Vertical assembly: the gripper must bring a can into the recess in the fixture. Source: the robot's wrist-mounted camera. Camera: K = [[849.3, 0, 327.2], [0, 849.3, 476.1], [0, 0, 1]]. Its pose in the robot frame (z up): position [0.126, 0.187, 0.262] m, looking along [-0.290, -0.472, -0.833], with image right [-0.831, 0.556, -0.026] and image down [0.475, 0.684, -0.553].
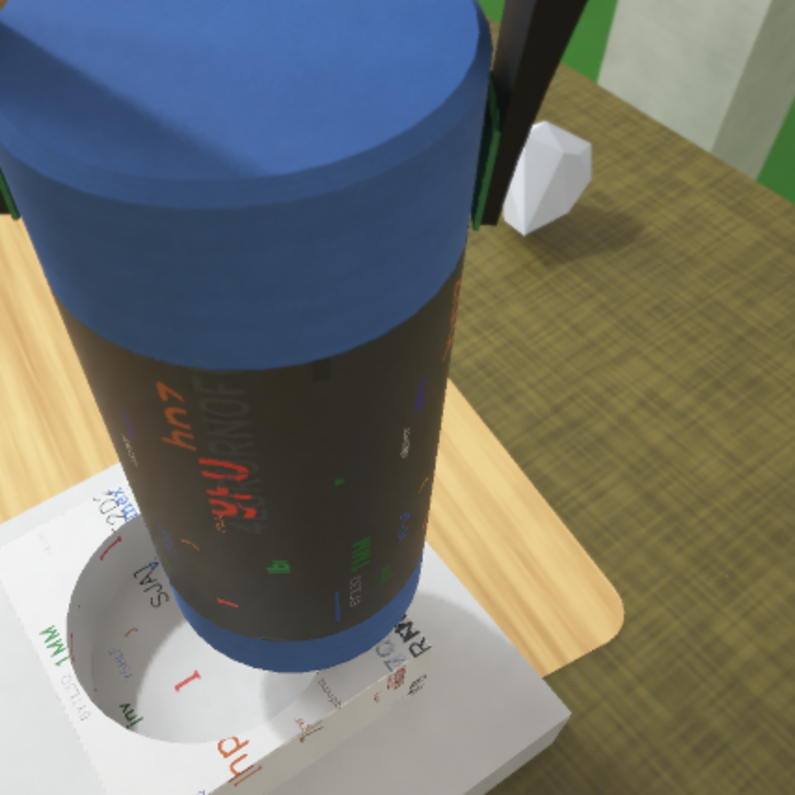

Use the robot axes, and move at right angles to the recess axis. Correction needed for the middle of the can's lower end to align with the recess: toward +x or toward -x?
+x

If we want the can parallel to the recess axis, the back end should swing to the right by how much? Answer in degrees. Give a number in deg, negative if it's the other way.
0

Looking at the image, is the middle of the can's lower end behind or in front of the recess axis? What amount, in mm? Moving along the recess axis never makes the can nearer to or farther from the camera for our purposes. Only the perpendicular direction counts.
5.1 mm behind

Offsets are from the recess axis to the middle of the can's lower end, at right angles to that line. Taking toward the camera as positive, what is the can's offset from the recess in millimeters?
-5.1 mm

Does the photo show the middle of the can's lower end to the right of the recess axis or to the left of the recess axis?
Right

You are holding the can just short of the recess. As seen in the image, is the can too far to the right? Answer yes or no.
Yes

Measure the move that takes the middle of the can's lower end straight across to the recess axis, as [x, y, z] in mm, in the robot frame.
[27.3, -4.2, 0.0]

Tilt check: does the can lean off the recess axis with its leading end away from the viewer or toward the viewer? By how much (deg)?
0°

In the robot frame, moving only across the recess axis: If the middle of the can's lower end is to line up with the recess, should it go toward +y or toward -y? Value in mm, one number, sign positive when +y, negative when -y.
-4.2

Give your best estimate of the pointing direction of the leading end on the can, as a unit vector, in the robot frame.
[0.00, 0.00, -1.00]

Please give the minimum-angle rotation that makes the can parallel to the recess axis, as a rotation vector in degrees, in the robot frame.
[0, 0, 0]
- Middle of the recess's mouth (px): (201, 608)
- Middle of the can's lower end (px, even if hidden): (296, 555)
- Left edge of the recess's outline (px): (66, 640)
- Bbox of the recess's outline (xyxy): [66, 494, 335, 743]
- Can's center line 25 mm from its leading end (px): (290, 506)
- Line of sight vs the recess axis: 27°
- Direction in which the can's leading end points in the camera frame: [0.03, 0.55, 0.83]
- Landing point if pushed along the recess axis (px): (297, 567)
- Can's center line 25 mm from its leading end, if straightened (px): (290, 506)
